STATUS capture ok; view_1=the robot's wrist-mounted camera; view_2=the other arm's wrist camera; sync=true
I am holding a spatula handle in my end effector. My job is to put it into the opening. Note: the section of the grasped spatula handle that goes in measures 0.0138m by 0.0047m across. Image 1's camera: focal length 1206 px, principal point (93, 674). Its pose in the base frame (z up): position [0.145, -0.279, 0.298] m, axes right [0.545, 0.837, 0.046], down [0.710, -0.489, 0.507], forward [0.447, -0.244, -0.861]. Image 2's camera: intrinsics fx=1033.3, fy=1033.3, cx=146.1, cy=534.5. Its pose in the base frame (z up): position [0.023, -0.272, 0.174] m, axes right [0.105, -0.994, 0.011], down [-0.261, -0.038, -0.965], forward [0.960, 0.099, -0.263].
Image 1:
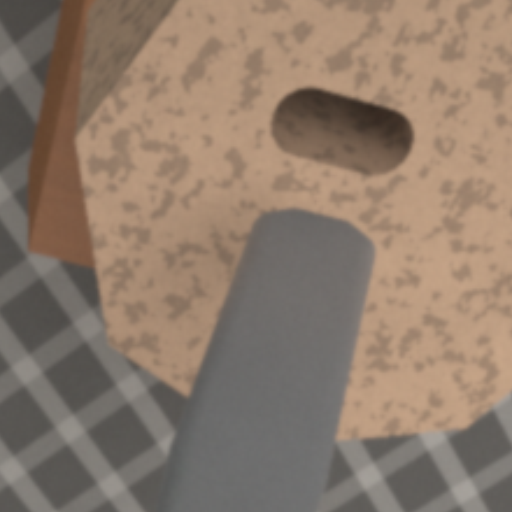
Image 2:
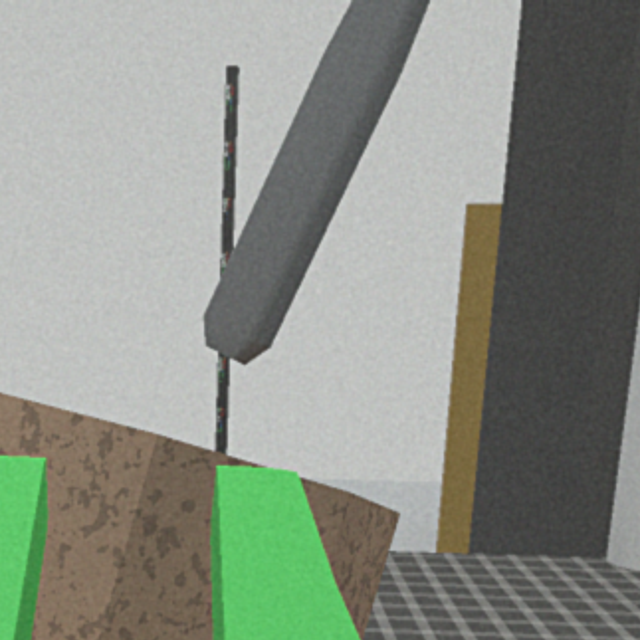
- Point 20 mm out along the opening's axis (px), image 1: (360, 220)
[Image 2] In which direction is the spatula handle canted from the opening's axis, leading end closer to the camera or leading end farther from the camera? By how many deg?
10° farther
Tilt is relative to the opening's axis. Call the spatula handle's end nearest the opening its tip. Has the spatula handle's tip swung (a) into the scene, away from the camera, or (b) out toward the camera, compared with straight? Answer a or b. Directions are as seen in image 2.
a
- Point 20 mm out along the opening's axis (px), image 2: (202, 317)
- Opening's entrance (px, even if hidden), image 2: (166, 443)
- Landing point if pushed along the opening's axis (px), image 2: (196, 452)
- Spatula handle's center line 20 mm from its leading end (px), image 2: (282, 231)
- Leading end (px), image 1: (318, 226)
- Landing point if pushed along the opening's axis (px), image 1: (307, 159)
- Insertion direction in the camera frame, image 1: [0.04, -0.76, 0.65]
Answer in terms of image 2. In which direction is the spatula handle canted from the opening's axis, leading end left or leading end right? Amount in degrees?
9° left
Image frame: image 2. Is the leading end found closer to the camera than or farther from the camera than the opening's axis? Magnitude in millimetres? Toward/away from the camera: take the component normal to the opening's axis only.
0.5 mm farther
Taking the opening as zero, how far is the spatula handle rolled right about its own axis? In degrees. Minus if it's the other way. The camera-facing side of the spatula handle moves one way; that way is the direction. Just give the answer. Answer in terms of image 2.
+7
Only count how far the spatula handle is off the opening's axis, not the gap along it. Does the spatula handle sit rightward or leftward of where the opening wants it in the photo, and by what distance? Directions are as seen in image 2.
Rightward, 4.9 mm
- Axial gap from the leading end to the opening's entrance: 15.5 mm
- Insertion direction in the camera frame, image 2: [-0.28, 0.96, 0.05]
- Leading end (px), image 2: (224, 355)
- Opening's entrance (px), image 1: (342, 132)
